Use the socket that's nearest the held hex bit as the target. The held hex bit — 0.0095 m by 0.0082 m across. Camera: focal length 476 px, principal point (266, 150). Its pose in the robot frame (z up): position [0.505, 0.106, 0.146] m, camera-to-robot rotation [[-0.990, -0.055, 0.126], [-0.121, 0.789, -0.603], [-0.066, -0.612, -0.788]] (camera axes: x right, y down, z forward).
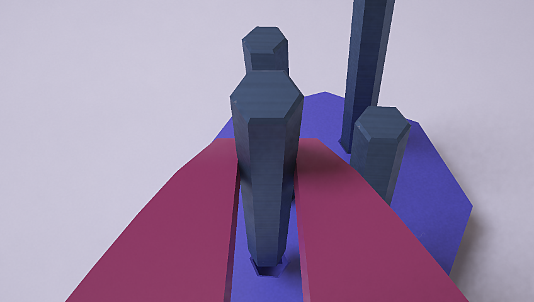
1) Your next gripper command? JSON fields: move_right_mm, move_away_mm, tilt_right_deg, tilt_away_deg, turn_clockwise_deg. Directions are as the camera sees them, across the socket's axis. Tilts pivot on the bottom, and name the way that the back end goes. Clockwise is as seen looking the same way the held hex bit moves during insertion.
{"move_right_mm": 0.5, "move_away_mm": 1.5, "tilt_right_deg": -2, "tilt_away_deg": 10, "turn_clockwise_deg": 6}

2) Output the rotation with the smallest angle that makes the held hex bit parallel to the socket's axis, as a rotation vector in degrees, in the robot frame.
[9, 5, 0]

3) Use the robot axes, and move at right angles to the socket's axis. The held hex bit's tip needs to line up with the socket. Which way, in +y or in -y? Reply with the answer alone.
-y

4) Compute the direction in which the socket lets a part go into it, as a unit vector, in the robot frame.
[0.00, 0.00, -1.00]

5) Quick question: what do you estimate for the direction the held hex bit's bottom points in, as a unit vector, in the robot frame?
[0.09, -0.16, -0.98]

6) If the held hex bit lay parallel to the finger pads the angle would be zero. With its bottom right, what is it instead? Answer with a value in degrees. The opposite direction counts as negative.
0

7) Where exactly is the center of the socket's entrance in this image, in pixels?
(270, 260)

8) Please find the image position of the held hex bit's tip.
(267, 250)

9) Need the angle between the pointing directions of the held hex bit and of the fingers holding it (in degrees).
59°

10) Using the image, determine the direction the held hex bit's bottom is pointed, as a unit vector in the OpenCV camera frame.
[0.00, 0.47, 0.88]

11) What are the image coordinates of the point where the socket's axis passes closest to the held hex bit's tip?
(268, 245)
